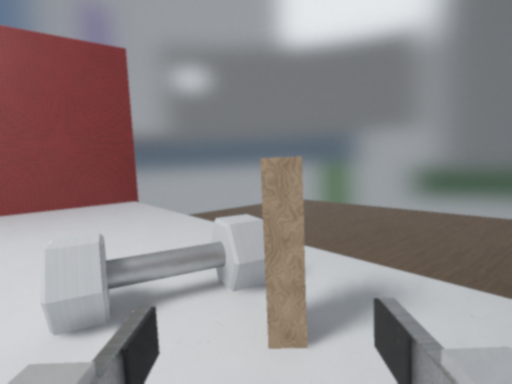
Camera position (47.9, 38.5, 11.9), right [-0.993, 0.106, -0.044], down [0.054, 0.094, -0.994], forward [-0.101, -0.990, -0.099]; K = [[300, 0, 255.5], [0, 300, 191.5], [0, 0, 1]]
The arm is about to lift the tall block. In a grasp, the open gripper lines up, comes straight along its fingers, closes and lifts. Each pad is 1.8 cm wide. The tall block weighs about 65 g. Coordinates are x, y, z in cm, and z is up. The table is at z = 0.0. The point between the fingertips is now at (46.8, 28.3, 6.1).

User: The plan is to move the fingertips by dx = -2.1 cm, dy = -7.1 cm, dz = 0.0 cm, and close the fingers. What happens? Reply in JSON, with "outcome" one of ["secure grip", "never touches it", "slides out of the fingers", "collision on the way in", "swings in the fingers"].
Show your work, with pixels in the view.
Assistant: Open fingertips: (219, 261) and (348, 256)
Their height above the table: 6.1 cm
Way in: clear.
Between the pads: nothing. They close 0.5 cm short of it.
Answer: {"outcome": "never touches it"}
